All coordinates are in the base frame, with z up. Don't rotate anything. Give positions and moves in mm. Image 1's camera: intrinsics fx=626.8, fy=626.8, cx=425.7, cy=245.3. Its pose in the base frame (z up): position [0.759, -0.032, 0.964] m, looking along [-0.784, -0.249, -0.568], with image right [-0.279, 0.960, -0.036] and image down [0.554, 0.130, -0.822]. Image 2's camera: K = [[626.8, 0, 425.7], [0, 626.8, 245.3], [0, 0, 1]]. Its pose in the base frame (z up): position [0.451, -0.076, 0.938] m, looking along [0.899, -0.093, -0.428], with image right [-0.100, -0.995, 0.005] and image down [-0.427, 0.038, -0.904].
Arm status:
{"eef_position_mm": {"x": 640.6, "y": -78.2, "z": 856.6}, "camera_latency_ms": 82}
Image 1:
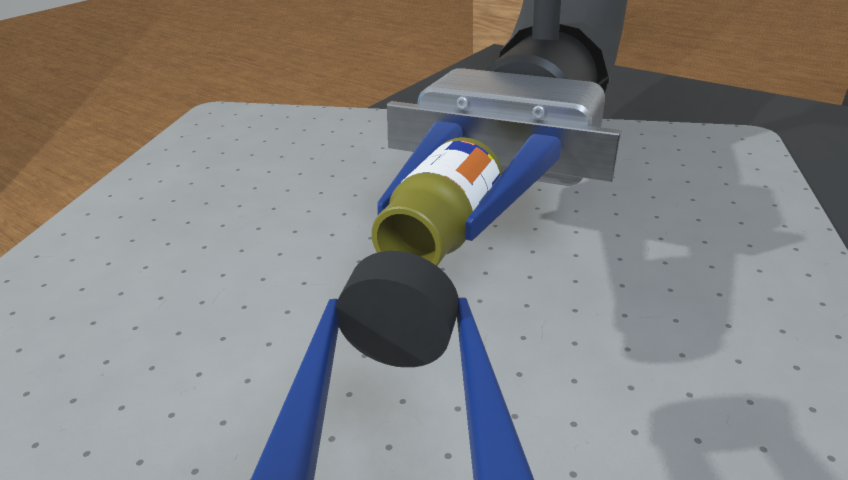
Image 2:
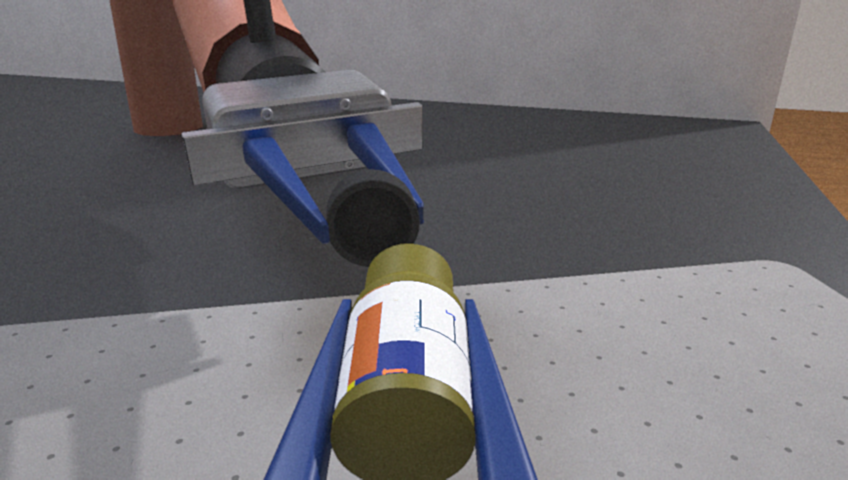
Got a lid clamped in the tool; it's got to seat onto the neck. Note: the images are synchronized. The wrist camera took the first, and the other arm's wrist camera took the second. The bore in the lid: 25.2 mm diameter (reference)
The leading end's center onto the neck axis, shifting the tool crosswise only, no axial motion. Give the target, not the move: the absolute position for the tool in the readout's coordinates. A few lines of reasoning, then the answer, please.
Now at {"x": 640.6, "y": -78.2, "z": 856.6}
Move by {"x": -1.1, "y": -12.2, "z": -1.6}
x: 640.6 - 1.1 = 639.5
y: -78.2 - 12.2 = -90.4
z: 856.6 - 1.6 = 855.0
Final answer: {"x": 639.5, "y": -90.4, "z": 855.0}
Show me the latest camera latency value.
82 ms
